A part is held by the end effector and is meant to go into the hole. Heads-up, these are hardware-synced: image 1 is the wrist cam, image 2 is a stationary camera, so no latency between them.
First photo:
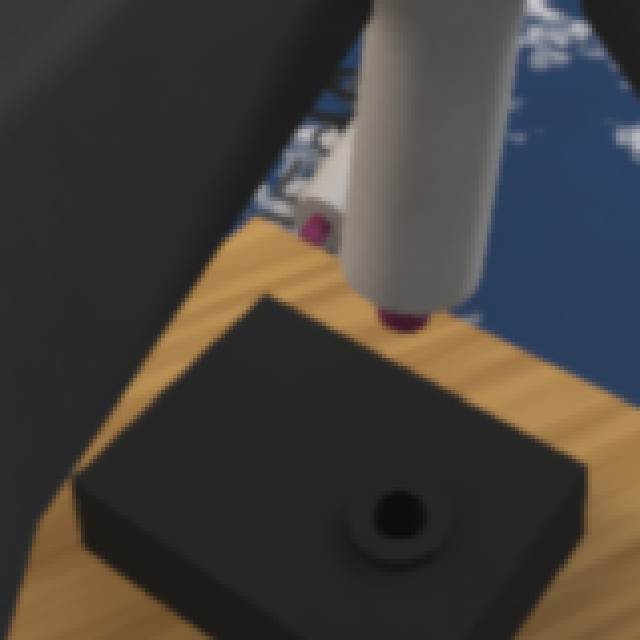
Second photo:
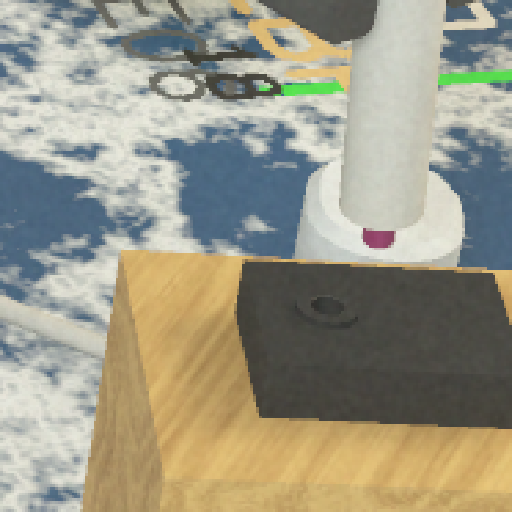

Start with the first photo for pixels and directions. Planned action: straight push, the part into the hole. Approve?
Not yet. Swing the part's top 8 degrees left, pivoting on its tip. Move the part 1.1 mm left and 8.1 mm to the near side. Then push it straight in.
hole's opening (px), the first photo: (399, 514)
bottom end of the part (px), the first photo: (403, 314)
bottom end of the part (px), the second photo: (378, 239)
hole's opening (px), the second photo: (327, 305)
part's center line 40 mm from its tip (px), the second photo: (399, 21)
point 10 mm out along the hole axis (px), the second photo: (338, 251)
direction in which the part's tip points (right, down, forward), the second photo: [-0.03, 0.75, 0.66]
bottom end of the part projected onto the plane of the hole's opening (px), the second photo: (360, 332)
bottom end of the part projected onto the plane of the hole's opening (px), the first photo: (408, 442)
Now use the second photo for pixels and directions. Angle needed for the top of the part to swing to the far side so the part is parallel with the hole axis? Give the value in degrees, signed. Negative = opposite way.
6
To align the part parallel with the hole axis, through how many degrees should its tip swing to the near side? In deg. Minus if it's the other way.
6
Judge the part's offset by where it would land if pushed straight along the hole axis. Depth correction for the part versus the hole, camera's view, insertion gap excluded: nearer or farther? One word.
farther
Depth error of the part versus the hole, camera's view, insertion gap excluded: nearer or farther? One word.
nearer
